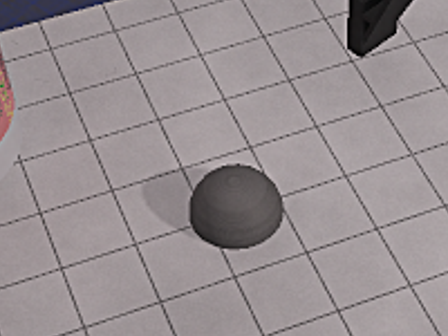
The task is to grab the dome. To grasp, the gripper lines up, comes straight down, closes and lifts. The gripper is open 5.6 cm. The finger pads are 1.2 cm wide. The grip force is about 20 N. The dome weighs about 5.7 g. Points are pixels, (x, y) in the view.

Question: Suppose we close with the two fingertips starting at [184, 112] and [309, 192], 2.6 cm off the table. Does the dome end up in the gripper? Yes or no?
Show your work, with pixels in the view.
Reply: Way in: clear.
Between the pads: nothing. They close 0.9 cm short of it.
Answer: No
